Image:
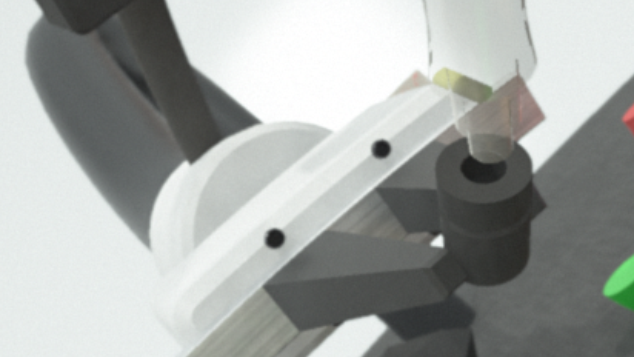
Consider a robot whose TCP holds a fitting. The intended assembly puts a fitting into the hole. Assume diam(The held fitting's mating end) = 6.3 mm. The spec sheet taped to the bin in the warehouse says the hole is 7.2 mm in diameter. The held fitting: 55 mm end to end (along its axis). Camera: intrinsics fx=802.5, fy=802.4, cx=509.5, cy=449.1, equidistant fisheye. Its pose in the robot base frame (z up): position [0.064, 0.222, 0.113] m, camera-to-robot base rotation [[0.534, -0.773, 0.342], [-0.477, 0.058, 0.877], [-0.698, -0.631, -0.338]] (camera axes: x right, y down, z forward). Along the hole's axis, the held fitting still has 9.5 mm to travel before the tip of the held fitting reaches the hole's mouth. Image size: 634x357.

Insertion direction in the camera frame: [0.00, 0.40, 0.92]
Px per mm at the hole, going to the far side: 4.5
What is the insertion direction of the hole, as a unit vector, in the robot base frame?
[0.00, 0.83, -0.56]
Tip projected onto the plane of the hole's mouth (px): (492, 191)
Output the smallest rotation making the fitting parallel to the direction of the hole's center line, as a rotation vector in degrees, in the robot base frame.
[3, 1, 2]
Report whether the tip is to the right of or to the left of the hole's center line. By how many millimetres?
Right, 1.2 mm
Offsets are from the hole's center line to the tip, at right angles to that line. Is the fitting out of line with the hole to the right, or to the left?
right
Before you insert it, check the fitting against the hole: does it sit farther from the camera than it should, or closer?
Closer
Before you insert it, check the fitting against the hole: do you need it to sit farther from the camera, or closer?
Farther
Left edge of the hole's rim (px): (461, 167)
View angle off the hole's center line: 44°
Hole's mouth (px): (484, 166)
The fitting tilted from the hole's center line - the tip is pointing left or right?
Right
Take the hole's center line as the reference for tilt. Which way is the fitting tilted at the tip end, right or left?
Right
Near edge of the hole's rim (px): (484, 183)
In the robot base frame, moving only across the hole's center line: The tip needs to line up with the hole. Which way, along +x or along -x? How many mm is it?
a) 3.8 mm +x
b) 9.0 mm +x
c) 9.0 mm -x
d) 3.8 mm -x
a
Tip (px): (491, 148)
